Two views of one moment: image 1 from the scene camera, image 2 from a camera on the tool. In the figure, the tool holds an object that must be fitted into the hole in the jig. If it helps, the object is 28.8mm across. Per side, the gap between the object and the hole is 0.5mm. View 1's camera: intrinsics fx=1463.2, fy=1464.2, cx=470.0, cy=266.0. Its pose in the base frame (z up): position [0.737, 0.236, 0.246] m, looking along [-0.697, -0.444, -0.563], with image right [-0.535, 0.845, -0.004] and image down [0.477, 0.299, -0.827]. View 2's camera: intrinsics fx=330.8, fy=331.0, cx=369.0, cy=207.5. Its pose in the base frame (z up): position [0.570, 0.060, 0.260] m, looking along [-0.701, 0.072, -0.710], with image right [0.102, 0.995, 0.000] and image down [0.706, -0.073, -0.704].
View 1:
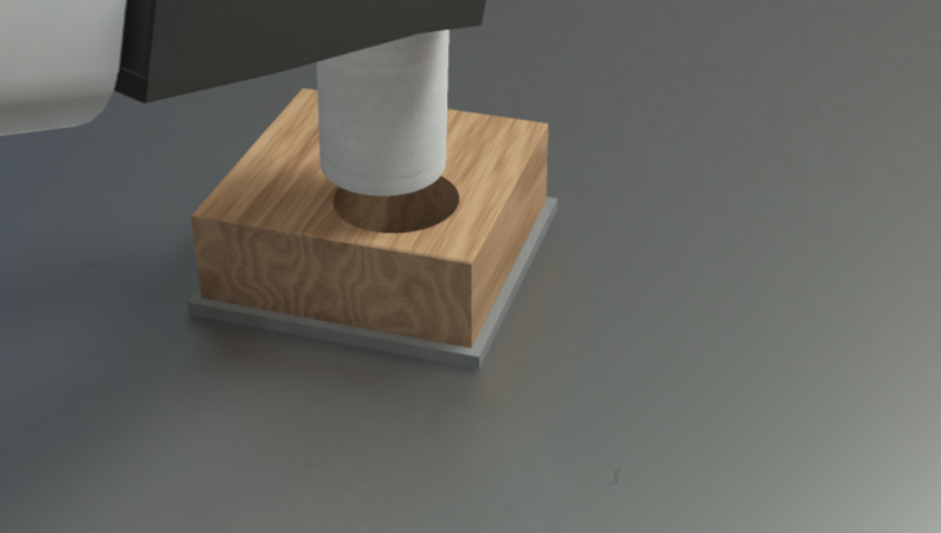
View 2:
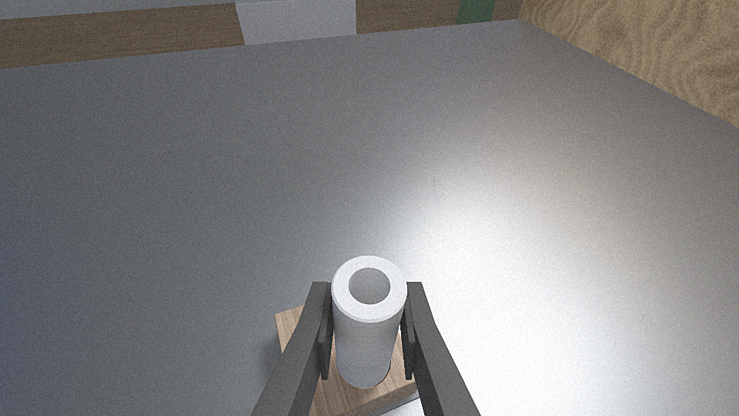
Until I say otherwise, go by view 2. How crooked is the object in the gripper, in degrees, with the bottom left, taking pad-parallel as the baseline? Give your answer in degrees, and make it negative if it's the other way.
+3

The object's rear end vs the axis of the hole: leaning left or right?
right

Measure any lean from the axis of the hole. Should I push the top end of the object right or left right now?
Left

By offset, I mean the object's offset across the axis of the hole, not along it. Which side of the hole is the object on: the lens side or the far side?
the lens side

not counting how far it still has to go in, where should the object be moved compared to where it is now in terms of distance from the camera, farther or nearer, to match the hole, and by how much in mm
farther, 3 mm
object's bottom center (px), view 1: (383, 161)
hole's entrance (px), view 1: (396, 199)
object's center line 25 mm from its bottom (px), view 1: (382, 64)
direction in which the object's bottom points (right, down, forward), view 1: [-0.03, 0.81, 0.59]
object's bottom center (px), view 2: (363, 358)
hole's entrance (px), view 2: (364, 360)
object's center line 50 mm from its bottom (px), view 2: (366, 314)
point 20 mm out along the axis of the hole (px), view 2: (364, 345)
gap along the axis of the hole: 11 mm
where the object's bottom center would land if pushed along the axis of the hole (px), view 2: (363, 366)
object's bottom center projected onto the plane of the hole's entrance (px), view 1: (384, 204)

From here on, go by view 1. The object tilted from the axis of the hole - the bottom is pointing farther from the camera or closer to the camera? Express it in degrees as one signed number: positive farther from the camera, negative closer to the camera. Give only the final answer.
+2

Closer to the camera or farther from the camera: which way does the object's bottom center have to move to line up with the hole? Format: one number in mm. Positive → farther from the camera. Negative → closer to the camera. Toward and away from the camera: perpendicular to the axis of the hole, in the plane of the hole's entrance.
+2
